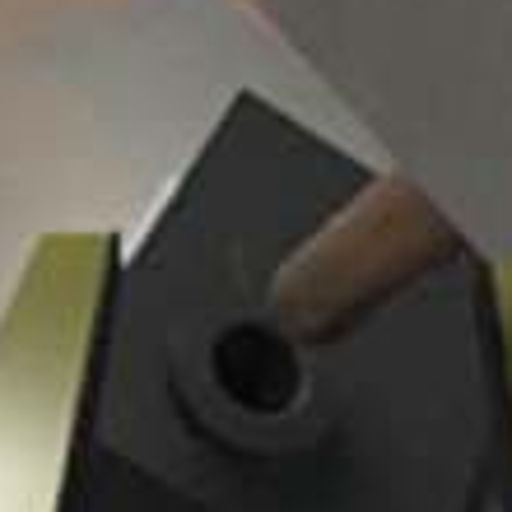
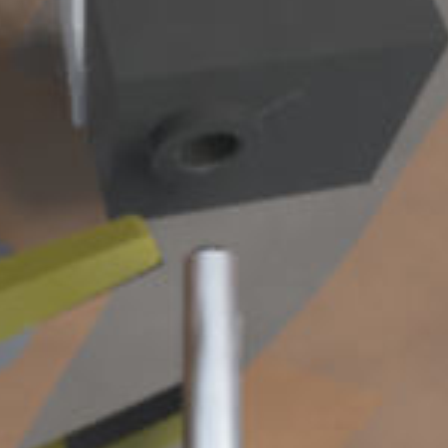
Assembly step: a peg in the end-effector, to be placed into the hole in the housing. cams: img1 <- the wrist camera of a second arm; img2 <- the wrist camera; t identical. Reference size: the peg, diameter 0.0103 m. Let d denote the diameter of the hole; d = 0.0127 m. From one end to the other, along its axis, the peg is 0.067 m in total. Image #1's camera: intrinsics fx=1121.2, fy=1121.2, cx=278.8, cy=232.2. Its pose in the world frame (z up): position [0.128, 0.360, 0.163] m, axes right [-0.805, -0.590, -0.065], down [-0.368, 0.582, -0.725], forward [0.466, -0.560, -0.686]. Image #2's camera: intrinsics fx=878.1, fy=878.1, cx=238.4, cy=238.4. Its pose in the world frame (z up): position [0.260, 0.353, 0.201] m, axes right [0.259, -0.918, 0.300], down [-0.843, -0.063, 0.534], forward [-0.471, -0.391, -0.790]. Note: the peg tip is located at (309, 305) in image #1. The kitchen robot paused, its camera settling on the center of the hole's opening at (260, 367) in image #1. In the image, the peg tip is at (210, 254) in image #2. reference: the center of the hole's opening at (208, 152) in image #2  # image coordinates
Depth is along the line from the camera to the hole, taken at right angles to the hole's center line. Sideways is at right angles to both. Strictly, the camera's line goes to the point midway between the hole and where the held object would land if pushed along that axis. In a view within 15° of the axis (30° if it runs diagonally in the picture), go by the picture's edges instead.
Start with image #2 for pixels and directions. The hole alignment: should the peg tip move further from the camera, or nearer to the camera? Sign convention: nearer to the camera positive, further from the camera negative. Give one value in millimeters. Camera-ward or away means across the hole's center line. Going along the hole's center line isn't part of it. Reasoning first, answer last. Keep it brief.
Image #2: tip at (210, 254), hole at (208, 152)
Image #1: tip at (309, 305), hole at (260, 367)
Let g be the gap along the axis, d the offset away from image #2's camera, and s the offset to the right in image #2
s ≈ -5.0 mm
In image #2 it looks 18.1 mm out along the axis: 0.87 g + 0.49 d + 0.01 s = 18.1
In image #1 it looks -0.8 mm across the axis (right is positive): 0.88 d - 0.48 s = -0.8
Solving: g = 22.9 mm, d = -3.6 mm
=> -3.6
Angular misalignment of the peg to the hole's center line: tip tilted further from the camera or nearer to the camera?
further
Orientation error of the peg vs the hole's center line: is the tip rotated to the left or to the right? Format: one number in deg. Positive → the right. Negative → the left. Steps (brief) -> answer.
Tip at (210, 254)
30 mm back along its center line: (211, 414)
If it were straight, that would be at (253, 408)
The difference has a component of 41.0 px to the left
At about 5.83 px/mm, that's 41.0 / 5.83 = 7.0 mm
Its rear end leans asin(7.0 / 30) = 13° that way, so its tip points to the right
=> 13
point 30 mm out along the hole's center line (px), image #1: (373, 247)
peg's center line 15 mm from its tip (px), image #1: (365, 261)
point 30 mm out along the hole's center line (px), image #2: (248, 288)
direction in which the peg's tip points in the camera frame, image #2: [-0.02, -0.90, 0.43]
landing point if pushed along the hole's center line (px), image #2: (181, 151)
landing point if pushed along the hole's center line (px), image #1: (229, 392)
